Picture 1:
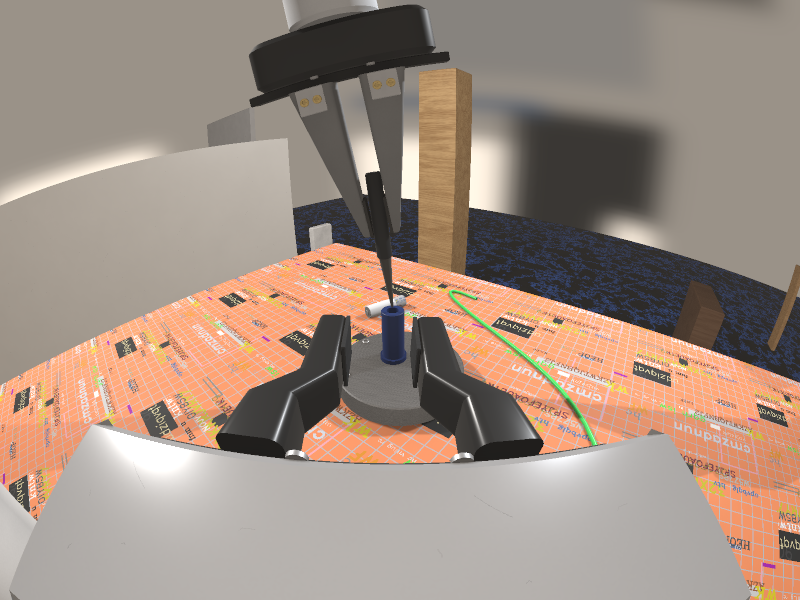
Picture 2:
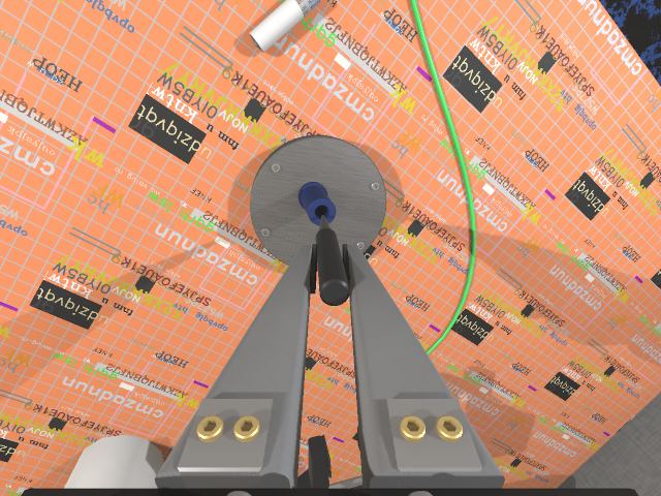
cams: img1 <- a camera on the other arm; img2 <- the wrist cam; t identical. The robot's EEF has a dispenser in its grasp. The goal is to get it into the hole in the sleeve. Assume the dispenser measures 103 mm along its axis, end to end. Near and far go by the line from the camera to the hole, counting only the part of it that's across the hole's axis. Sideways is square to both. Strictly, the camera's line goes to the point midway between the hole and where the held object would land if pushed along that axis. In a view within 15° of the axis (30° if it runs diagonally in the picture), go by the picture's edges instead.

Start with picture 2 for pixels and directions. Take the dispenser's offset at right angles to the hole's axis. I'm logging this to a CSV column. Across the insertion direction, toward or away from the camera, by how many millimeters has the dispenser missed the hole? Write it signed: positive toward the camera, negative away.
-1.3
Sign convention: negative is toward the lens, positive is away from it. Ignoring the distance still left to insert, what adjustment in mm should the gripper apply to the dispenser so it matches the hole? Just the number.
-1.3
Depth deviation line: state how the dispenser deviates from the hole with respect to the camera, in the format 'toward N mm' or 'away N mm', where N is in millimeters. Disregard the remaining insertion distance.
away 1.3 mm
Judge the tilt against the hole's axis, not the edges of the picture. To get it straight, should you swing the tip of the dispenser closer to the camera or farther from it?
closer
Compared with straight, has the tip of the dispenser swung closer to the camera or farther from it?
farther
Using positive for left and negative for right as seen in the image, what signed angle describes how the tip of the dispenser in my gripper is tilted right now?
-5.7°
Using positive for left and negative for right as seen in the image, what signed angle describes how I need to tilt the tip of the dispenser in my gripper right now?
5.7°
